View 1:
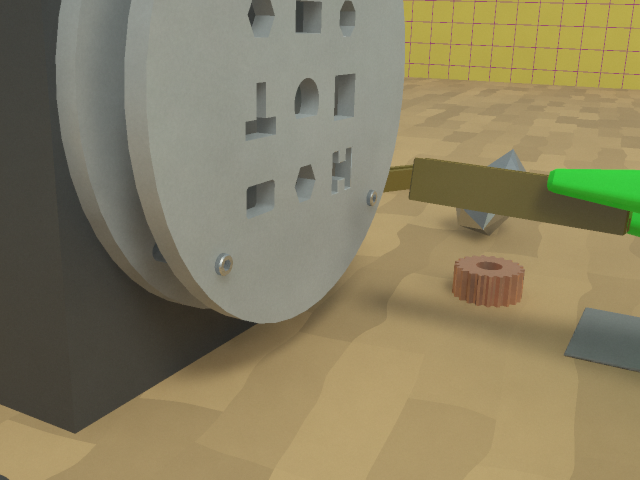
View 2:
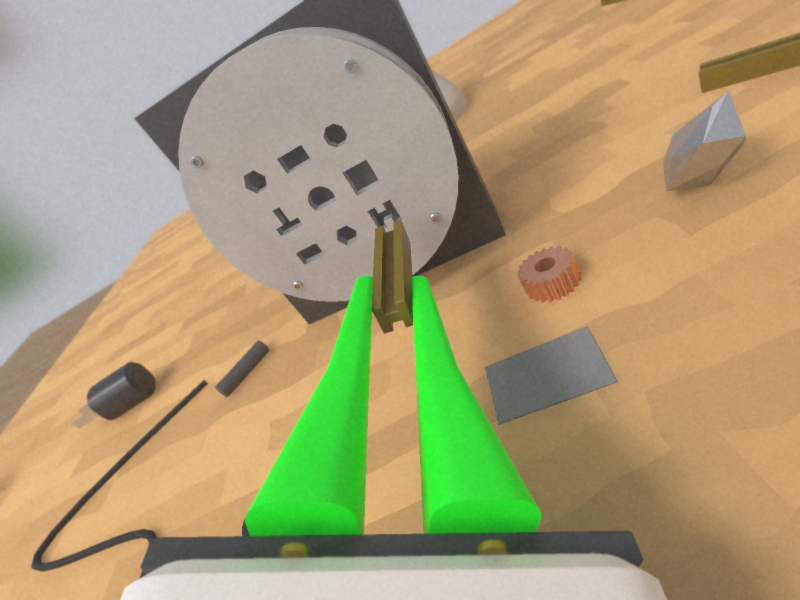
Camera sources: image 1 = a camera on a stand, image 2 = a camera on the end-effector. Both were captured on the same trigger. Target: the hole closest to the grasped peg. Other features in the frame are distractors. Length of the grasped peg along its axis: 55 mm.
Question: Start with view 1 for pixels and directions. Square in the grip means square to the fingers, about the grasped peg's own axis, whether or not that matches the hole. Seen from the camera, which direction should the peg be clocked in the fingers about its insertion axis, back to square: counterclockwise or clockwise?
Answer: clockwise
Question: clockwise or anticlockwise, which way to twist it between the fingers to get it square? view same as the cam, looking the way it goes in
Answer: clockwise
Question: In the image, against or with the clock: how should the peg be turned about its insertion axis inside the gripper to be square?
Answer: with the clock
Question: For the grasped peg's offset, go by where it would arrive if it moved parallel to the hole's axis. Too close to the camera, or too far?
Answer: Too far.
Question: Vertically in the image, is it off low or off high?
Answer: High
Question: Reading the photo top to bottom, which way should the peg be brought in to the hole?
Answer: Toward the bottom
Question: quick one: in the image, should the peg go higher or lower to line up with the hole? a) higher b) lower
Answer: b
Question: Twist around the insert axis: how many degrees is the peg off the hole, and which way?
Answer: 9°, clockwise
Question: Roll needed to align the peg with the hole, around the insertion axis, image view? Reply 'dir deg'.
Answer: ccw 9
